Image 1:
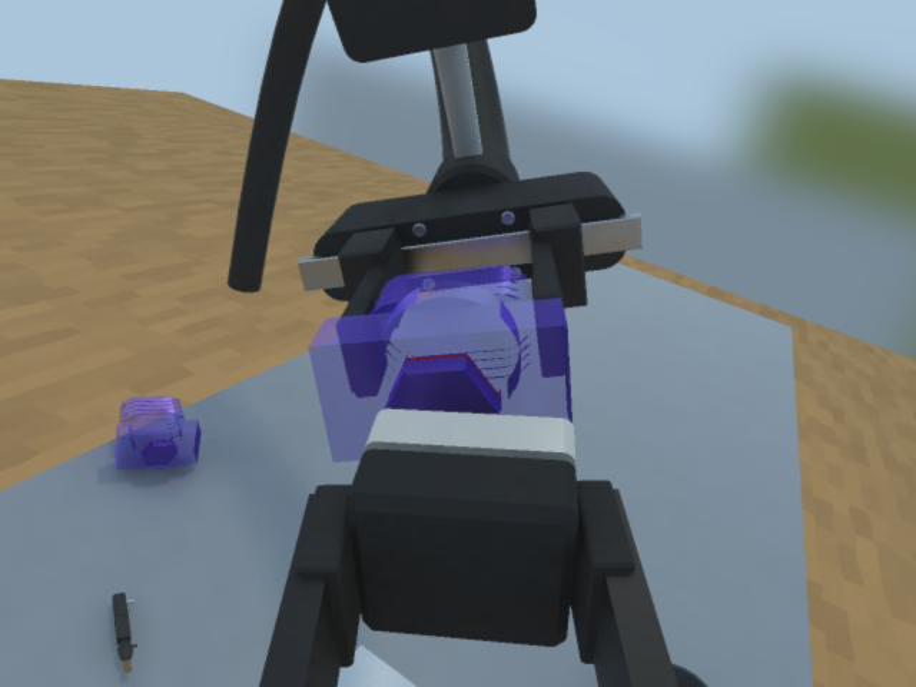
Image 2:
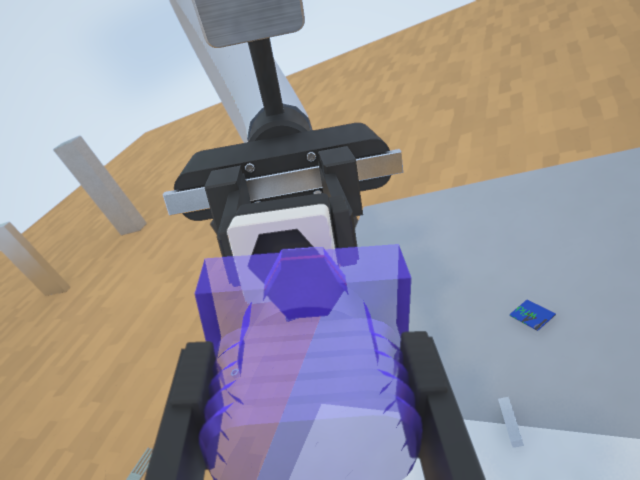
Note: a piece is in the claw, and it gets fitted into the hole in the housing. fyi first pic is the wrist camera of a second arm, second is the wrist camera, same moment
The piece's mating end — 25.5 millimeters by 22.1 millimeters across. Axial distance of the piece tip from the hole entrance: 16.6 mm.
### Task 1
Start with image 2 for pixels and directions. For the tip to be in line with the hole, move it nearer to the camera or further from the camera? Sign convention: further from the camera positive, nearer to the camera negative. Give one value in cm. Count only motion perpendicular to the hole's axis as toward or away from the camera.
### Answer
0.46
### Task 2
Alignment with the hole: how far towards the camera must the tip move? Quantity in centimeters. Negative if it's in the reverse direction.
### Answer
-0.46
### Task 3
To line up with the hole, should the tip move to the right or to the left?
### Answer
left
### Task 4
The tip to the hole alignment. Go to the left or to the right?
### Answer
left
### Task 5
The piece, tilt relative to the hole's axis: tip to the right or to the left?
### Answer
left
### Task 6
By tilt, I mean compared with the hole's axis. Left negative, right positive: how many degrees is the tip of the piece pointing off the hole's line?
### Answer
-6°
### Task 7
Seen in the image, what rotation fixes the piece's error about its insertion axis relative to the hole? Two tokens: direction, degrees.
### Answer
anticlockwise 6
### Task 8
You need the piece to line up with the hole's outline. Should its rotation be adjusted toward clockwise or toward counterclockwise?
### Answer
It should be adjusted toward counterclockwise.
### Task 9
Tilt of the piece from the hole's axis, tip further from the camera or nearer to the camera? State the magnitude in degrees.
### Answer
nearer, 5°
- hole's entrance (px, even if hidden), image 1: x=474, y=480
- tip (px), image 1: x=440, y=417
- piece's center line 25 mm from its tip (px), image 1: x=448, y=366
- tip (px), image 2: x=304, y=276
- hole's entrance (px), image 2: x=284, y=261
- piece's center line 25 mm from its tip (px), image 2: x=307, y=328
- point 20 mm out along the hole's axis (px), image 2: x=278, y=290
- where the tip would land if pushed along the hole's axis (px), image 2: x=307, y=253
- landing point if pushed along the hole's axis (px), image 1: x=428, y=469
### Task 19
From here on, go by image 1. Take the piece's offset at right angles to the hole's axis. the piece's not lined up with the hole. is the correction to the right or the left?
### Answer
to the right
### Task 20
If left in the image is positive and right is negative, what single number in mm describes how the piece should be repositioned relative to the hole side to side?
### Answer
-8.8 mm
